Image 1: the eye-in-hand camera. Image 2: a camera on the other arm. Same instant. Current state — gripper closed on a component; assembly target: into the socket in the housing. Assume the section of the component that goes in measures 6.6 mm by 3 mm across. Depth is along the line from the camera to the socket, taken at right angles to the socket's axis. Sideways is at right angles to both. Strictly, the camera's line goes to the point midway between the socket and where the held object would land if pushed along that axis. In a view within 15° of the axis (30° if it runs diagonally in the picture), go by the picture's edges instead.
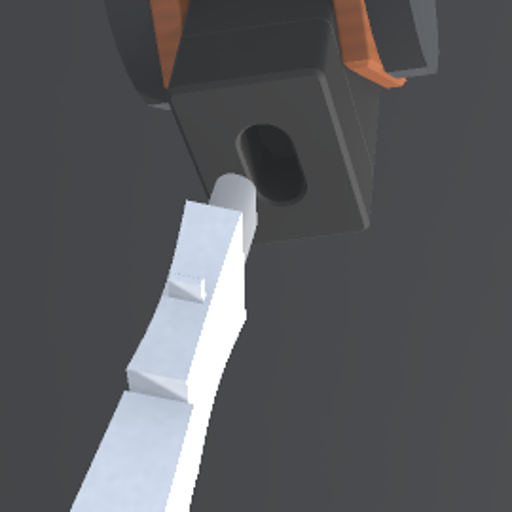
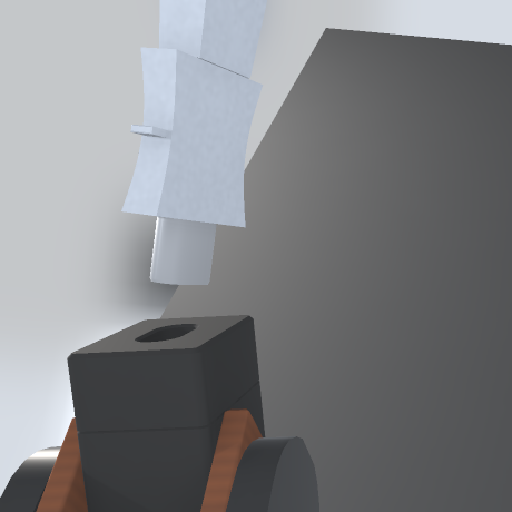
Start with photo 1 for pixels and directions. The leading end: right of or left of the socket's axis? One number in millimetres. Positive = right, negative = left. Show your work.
Leading end at (237, 202), socket at (272, 165)
Gap along the axis ≈ 4.9 mm
Pushed straight in, it lands at (244, 162)
Its miss has a component of 27.7 px left
Scale that way ≈ 13.28 px/mm
Offset = 27.7 / 13.28 = 2.1 mm
=> -2.1
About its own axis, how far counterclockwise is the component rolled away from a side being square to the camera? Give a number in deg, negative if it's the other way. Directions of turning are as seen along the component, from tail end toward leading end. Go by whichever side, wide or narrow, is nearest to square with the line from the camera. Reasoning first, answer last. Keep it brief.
Across its leading end, its midline runs from (217, 198) to (257, 206)
Square to the camera, that would run from (217, 195) to (256, 209)
So it's rolled about 13° counterclockwise
=> 13
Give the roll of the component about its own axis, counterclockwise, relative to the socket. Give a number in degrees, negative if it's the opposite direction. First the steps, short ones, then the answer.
Across its leading end, its midline runs from (217, 198) to (257, 206)
Matched to the socket, that would run from (218, 202) to (256, 202)
So it's rolled about 18° clockwise
=> -18
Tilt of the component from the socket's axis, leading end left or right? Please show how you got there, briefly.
Leading end at (237, 202)
20 mm back along its center line: (165, 421)
If it were straight, that would be at (203, 394)
The difference has a component of 34.0 px left
At about 15.54 px/mm, that's 34.0 / 15.54 = 2.2 mm
Its tail end leans asin(2.2 / 20) = 6° that way, so its leading end points right
=> Right
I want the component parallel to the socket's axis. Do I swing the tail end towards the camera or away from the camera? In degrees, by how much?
Towards, 11°
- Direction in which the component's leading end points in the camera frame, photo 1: [0.12, -0.84, 0.53]
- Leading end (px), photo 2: (180, 282)
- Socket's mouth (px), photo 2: (168, 332)
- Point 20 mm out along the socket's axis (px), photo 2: (143, 122)
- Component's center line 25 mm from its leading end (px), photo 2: (211, 19)
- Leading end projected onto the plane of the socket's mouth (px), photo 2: (185, 333)
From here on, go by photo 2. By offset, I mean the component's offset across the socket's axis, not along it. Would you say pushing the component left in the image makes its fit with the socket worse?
No
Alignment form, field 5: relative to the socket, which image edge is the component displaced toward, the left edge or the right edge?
Right edge
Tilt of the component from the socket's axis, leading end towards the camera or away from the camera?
Towards
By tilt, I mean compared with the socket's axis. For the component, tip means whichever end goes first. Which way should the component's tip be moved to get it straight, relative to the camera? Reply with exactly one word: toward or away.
away
